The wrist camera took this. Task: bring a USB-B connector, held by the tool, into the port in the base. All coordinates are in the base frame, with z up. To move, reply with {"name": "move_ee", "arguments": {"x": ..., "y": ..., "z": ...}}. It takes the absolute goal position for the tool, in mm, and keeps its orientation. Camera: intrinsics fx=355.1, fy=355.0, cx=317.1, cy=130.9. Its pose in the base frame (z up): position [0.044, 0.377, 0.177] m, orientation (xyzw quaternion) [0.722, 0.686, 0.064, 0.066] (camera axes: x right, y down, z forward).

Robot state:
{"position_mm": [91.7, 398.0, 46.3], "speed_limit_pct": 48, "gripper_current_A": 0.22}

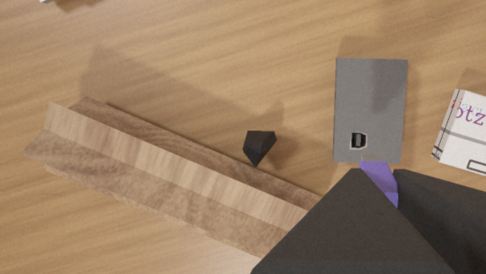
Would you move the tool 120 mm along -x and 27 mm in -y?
{"name": "move_ee", "arguments": {"x": -28.3, "y": 371.0, "z": 46.3}}

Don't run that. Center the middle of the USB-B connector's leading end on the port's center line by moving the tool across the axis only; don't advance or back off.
{"name": "move_ee", "arguments": {"x": 87.6, "y": 396.8, "z": 46.3}}
